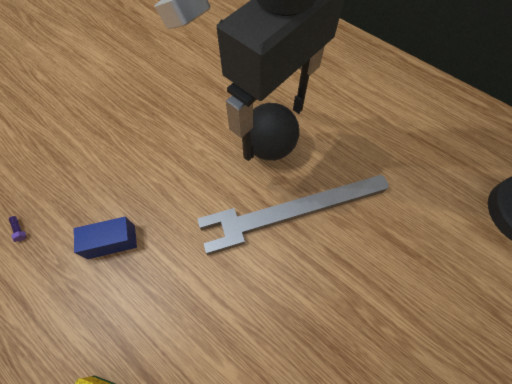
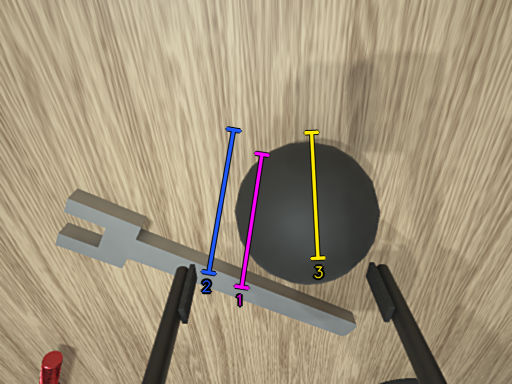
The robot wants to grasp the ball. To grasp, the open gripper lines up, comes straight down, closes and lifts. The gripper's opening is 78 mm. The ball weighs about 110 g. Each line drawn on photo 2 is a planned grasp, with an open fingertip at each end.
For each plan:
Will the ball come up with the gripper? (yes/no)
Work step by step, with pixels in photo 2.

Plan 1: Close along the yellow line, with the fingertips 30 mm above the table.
Open fingertips: (311, 132) and (318, 258)
Way in: clear.
The fingers overlap it by 39 mm from their tips.
Width at the pads: 68 mm
Once gripped, the pads press on it head-on.
Weight: about 110 g
Center of mass: (304, 211), 6 mm horizontally from the middle of where it's gripped
The pads can hold that.
Answer: yes
